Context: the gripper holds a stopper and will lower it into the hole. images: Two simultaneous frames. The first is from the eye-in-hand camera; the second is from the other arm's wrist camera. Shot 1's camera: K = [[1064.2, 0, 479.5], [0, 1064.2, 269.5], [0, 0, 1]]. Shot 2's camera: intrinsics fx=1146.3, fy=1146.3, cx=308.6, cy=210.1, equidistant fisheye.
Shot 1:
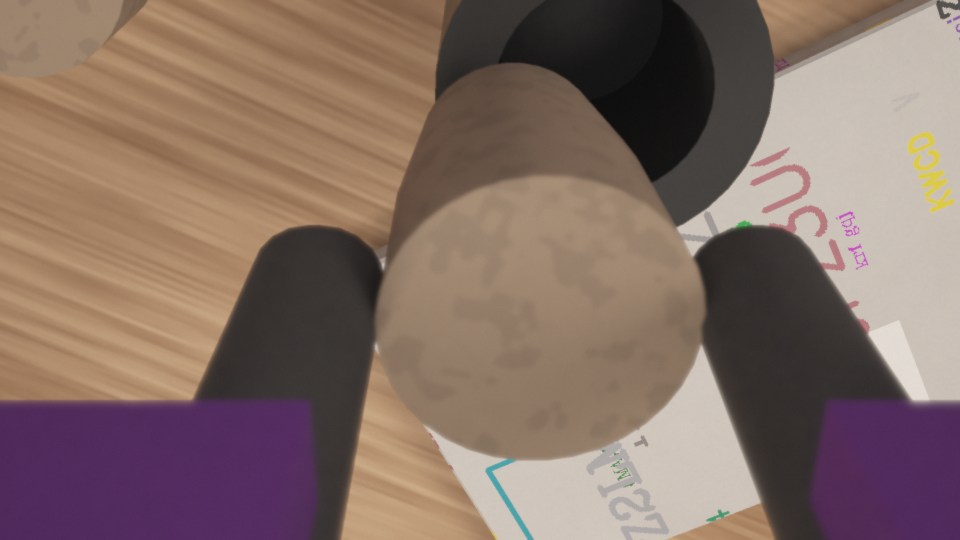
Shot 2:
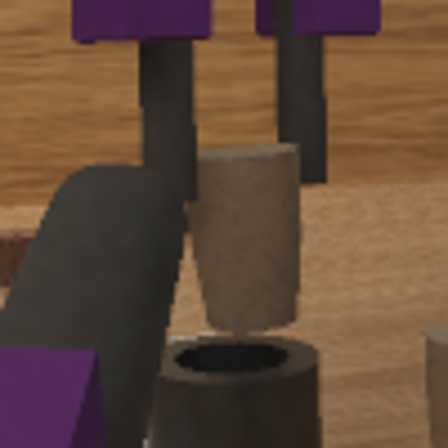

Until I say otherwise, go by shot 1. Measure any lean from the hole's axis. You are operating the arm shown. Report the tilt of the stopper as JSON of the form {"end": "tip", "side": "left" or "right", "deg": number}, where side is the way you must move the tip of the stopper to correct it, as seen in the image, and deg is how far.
{"end": "tip", "side": "right", "deg": 2}
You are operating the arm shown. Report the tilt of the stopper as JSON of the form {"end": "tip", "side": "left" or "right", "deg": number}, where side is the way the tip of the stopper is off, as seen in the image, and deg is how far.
{"end": "tip", "side": "left", "deg": 2}
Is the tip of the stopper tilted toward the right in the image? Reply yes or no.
no
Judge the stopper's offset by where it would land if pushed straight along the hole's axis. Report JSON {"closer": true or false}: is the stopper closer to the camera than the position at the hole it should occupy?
{"closer": false}
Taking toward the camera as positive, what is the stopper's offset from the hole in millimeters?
-3 mm
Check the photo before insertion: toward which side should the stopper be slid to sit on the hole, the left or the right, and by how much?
The right, 12 mm
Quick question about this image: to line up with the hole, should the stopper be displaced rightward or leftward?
It should be displaced rightward.
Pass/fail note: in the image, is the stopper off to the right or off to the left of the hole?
Off to the left
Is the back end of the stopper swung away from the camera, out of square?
Yes
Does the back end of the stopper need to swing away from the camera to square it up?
No
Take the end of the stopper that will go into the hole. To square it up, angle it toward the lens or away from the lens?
Away from the lens
